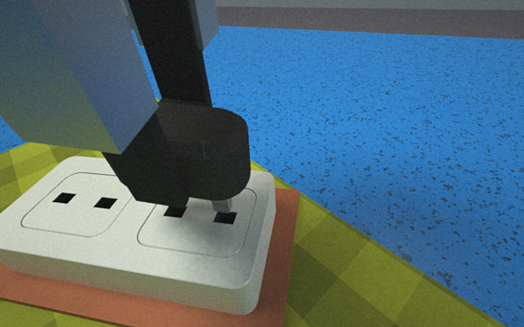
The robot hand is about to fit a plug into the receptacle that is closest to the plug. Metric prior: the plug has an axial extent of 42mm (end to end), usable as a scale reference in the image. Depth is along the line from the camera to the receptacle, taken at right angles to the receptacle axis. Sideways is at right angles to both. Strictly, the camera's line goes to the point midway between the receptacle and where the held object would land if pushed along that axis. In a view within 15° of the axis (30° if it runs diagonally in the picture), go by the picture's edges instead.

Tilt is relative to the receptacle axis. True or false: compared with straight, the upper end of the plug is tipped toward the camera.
True
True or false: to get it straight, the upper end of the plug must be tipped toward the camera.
False
